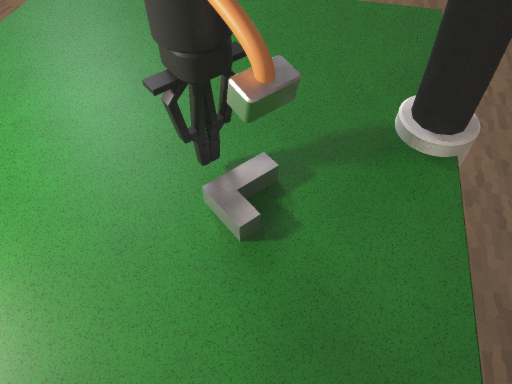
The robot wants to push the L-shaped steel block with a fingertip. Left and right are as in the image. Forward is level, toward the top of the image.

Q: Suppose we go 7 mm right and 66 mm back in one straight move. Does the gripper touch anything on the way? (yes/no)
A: yes
